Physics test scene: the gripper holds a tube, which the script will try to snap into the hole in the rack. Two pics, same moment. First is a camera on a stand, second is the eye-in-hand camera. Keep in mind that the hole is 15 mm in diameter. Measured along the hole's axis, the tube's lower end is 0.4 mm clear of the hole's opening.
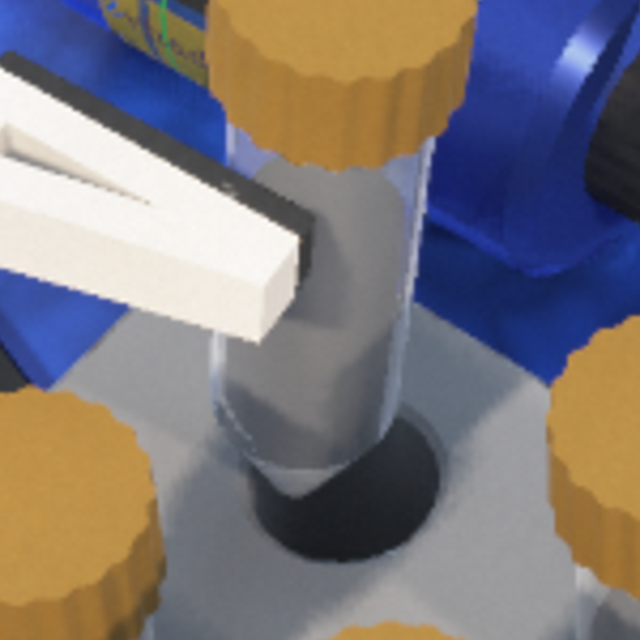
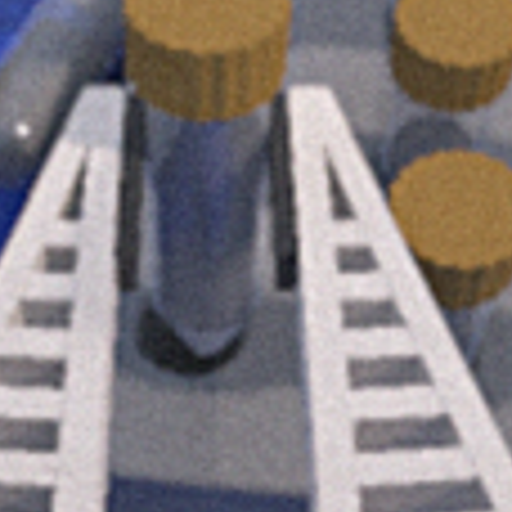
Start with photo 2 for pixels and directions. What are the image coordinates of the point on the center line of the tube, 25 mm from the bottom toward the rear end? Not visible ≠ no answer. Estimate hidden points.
(206, 234)
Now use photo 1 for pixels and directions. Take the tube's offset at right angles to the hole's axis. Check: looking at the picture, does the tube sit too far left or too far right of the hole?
Too far left
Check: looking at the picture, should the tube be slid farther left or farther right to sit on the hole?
Farther right
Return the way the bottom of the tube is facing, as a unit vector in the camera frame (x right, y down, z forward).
[-0.11, 0.53, 0.84]
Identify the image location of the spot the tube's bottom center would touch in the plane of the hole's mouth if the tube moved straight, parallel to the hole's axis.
(295, 479)
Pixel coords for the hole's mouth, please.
(343, 475)
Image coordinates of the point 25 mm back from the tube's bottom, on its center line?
(312, 301)
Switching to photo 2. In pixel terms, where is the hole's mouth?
(191, 328)
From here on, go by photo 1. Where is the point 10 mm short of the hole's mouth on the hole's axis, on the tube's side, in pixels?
(336, 403)
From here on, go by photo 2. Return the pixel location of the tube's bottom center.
(206, 345)
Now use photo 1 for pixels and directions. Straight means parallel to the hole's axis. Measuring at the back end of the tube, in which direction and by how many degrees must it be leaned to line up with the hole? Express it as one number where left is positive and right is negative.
+6°
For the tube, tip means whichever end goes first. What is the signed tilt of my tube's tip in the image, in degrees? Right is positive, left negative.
-6°
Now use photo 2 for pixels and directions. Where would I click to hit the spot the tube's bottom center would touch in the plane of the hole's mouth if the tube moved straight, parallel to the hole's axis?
(206, 346)
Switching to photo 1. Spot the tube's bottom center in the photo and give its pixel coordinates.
(295, 476)
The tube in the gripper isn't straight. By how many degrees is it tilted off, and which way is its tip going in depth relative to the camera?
3°, tip away from the camera
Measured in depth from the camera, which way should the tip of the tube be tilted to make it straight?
Toward the camera
